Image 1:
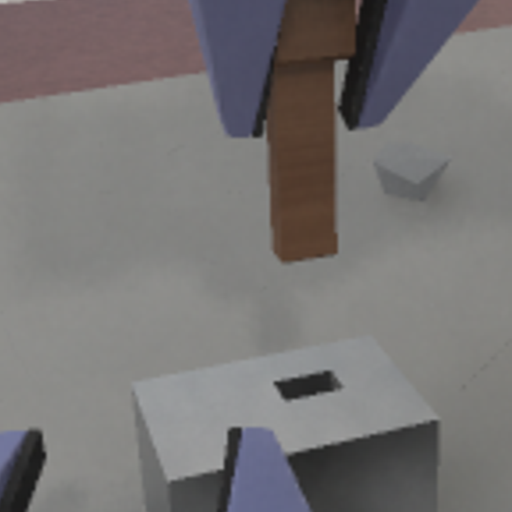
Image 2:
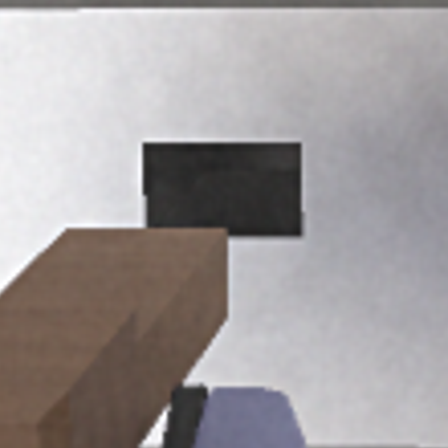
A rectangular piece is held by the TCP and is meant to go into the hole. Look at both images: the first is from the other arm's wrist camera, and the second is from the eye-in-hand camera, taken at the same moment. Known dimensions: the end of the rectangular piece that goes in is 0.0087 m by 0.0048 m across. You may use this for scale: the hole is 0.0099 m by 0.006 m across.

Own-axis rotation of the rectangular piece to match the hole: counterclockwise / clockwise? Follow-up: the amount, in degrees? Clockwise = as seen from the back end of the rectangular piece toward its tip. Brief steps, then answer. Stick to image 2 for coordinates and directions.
Across its tip, its midline runs from (77, 270) to (221, 270)
Matched to the hole, that would run from (77, 270) to (221, 270)
So it's rolled about 0°
Final answer: 0°
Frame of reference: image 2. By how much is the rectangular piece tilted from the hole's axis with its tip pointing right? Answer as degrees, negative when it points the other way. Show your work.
Tip at (149, 270)
20 mm back along its center line: (62, 372)
If it were straight, that would be at (60, 372)
The difference has a component of 1.3 px right
At about 21.28 px/mm, that's 1.3 / 21.28 = 0.1 mm
Its back end leans asin(0.1 / 20) = 0° that way
Final answer: 0
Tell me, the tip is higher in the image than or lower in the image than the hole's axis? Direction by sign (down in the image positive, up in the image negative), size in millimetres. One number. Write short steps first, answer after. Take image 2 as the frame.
Tip at (149, 270), hole at (222, 190)
Gap along the axis ≈ 22.9 mm
Pushed straight in, it lands at (225, 182)
Its miss has a component of 8.2 px up in the image
Scale that way ≈ 15.9 px/mm
Offset = 8.2 / 15.9 = 0.5 mm
Final answer: -0.5
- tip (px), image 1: (304, 254)
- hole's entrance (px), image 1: (308, 385)
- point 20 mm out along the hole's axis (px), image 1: (305, 273)
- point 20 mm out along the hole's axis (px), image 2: (157, 267)
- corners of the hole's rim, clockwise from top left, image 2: (142, 142), (300, 142), (302, 238), (144, 238)
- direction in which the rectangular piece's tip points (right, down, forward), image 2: [0.05, -0.11, 0.99]
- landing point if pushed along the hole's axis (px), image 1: (308, 383)
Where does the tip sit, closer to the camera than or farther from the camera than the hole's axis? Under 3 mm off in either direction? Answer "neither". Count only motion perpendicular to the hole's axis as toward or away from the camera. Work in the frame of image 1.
neither
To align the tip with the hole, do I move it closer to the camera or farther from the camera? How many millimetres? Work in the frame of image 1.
0.5 mm closer
